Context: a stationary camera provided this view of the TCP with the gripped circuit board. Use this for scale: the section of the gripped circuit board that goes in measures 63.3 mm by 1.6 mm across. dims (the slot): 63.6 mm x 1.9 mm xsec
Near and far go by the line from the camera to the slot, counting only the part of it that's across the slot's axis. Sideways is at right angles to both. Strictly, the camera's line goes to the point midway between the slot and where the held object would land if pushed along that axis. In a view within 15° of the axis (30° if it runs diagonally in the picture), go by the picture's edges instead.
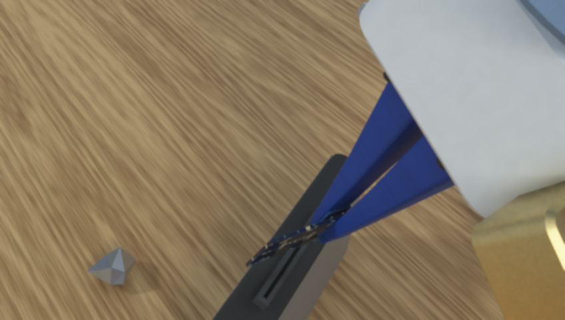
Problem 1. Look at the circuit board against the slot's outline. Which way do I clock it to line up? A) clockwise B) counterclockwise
B
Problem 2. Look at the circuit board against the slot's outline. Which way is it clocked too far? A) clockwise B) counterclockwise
A
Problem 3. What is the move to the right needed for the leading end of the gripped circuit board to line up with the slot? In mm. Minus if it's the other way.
-0.1
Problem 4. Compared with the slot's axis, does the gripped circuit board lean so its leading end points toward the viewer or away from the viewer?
away
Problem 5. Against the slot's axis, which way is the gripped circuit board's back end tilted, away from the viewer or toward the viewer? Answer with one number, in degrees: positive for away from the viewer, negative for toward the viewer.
-16
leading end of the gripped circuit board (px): (304, 243)
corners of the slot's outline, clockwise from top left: (320, 212), (322, 214), (267, 297), (264, 294)
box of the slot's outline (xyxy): [264, 212, 322, 297]
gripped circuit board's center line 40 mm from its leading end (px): (331, 221)
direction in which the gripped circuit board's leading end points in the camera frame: [-0.27, 0.36, 0.89]
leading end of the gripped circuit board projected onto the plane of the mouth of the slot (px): (295, 252)
